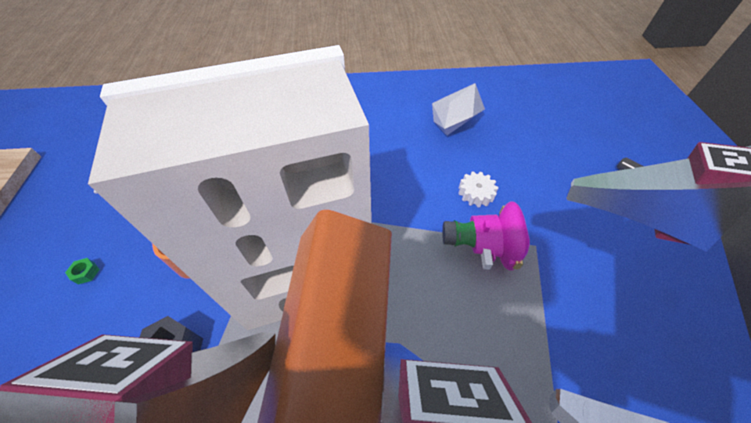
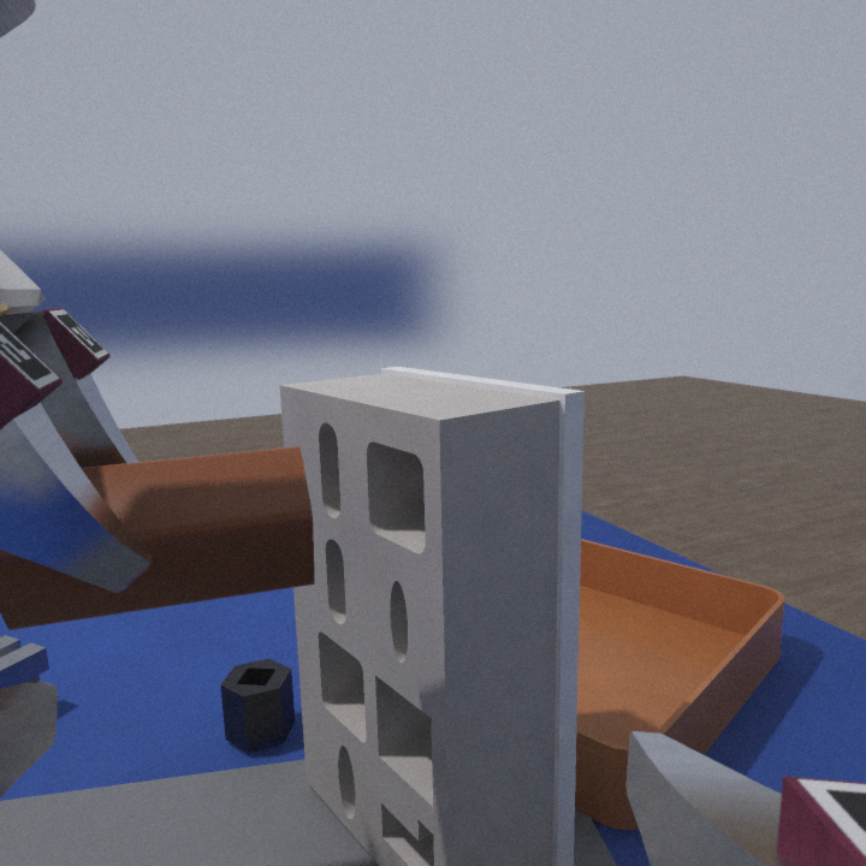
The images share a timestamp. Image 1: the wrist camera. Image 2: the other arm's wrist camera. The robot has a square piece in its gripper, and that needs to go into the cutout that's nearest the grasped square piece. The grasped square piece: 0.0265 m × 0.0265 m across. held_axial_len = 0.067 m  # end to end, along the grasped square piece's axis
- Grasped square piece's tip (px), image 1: [344, 236]
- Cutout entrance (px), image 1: [319, 182]
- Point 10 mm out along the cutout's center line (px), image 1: [325, 201]
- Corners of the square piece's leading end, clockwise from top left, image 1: [321, 206], [396, 231], [362, 259], [297, 241]
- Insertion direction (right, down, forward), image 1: [-0.30, -0.77, 0.56]
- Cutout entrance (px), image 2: [394, 496]
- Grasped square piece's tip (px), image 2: [306, 514]
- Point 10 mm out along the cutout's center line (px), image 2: [363, 503]
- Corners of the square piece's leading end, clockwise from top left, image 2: [299, 439], [312, 514], [315, 590], [302, 514]
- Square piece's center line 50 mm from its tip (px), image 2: [87, 542]
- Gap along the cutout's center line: 28 mm
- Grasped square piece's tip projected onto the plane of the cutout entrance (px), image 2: [400, 492]
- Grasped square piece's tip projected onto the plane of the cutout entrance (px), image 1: [327, 177]
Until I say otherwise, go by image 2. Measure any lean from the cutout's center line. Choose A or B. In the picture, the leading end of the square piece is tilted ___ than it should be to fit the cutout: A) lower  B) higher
A
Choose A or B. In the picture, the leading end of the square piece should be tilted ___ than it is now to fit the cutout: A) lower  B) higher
B
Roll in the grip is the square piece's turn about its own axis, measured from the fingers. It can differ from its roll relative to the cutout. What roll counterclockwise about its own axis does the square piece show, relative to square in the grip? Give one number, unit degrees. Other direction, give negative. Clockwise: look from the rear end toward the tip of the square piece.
-27
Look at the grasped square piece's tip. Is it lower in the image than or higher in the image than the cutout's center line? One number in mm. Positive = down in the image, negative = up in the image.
-1
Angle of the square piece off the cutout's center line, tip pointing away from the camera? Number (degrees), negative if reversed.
-21
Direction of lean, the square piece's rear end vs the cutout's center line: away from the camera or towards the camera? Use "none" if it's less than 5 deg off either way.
Away
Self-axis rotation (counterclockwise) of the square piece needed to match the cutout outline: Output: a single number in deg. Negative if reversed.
27
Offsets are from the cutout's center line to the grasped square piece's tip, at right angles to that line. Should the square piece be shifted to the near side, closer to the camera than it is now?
No
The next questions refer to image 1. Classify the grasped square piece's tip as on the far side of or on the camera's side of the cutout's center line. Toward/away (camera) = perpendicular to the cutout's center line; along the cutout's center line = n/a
Camera's side
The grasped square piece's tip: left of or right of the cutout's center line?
Right
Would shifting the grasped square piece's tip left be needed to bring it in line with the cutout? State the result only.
Yes
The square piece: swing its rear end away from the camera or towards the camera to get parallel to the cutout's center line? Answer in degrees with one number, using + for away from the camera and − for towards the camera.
0
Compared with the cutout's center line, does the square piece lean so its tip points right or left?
Right
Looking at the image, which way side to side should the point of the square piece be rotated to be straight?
Left
